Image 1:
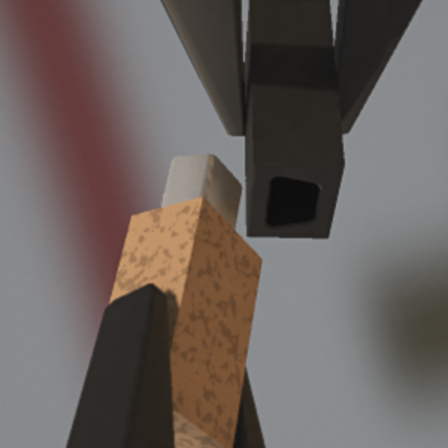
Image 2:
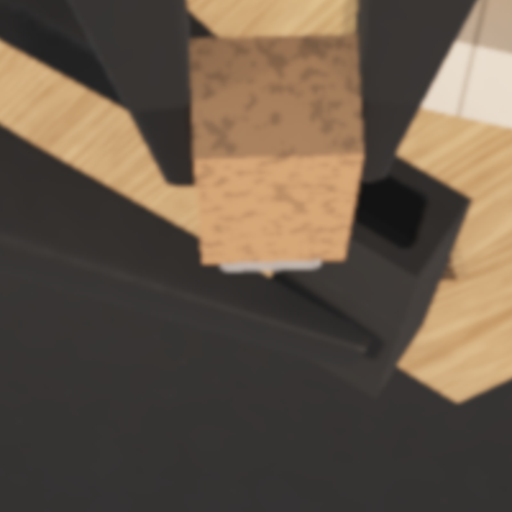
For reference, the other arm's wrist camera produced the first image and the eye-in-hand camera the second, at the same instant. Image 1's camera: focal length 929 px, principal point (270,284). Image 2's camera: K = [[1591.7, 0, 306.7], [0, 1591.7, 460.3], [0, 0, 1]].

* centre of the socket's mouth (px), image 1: (293,204)
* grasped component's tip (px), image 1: (211,175)
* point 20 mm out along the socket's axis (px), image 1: (298,311)
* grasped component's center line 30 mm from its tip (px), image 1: (175,350)
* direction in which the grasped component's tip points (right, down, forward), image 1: [0.13, -0.84, 0.52]
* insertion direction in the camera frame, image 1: [-0.03, -0.84, 0.54]
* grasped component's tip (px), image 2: (269,244)
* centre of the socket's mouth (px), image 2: (379,199)
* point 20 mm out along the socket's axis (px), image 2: (404,111)
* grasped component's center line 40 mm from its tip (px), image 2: (275,104)
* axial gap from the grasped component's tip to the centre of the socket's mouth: 1 mm
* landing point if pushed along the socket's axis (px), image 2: (269,247)
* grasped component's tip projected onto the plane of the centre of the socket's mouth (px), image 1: (211,170)

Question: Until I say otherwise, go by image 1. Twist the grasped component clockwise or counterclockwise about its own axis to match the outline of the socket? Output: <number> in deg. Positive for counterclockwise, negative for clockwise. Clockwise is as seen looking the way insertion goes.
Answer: -34.7

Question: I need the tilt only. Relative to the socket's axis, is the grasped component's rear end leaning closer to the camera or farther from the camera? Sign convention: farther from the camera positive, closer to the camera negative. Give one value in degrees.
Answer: 0.8

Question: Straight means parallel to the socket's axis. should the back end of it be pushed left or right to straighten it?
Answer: right

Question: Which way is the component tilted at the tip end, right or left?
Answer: Right

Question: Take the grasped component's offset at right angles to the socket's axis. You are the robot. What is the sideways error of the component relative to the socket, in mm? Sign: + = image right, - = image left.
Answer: -13 mm

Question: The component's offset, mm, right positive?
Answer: -13 mm

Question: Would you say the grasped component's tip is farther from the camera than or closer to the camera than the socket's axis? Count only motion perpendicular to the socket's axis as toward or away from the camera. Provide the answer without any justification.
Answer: closer

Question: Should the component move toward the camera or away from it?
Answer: away
